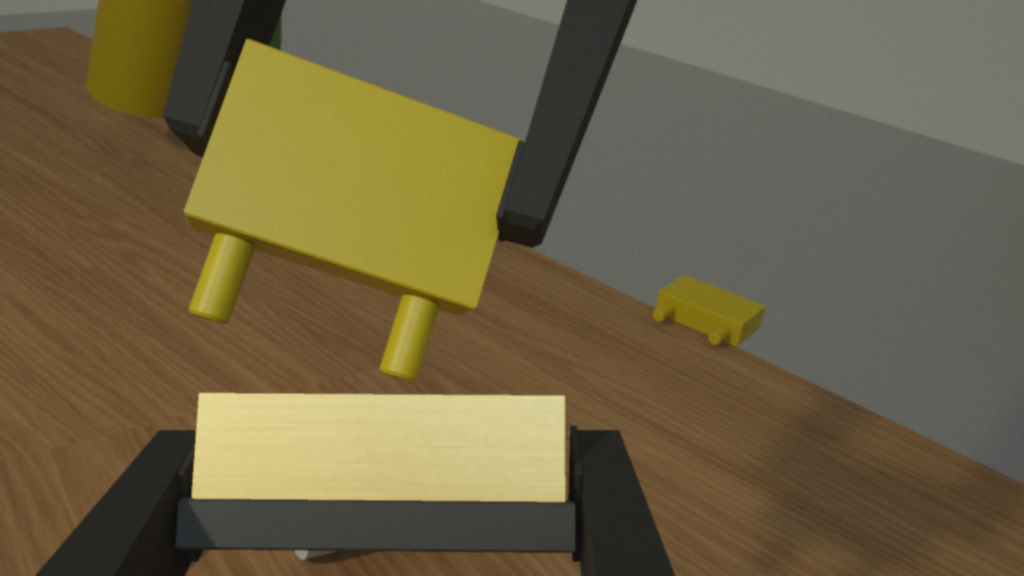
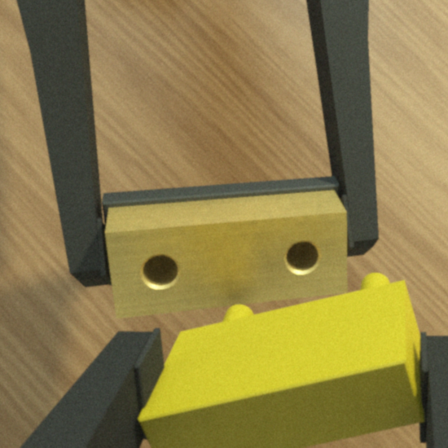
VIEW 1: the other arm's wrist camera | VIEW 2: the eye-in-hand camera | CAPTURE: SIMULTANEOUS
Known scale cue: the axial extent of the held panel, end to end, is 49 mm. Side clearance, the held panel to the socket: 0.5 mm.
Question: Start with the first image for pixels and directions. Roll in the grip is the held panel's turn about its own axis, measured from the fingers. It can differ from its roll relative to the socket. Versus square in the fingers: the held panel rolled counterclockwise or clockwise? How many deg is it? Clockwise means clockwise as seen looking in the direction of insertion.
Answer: counterclockwise, 15.4 degrees
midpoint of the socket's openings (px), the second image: (233, 264)
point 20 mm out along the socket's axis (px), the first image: (394, 285)
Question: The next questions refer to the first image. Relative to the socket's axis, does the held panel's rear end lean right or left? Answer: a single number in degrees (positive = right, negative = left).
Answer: 15.3
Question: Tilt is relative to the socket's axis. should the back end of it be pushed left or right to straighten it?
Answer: left
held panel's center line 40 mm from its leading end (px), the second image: (286, 394)
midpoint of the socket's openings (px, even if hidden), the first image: (391, 401)
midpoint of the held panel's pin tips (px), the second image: (307, 300)
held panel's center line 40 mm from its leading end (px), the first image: (371, 144)
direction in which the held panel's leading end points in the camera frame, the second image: [-0.01, -0.38, 0.93]
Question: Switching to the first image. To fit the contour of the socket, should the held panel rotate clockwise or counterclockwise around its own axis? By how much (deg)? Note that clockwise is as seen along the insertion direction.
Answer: clockwise, 15.4 degrees
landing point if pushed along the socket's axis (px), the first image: (301, 403)
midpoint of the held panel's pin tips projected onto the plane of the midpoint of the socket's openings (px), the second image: (301, 282)
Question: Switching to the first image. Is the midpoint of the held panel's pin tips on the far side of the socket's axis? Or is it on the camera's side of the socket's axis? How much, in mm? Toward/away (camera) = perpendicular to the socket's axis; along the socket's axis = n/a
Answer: far side, 10.1 mm
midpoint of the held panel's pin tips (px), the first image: (304, 348)
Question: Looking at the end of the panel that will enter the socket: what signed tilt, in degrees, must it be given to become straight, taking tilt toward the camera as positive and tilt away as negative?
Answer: 2.8°
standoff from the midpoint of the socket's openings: 9.9 mm
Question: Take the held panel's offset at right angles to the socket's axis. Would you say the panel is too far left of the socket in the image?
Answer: Yes
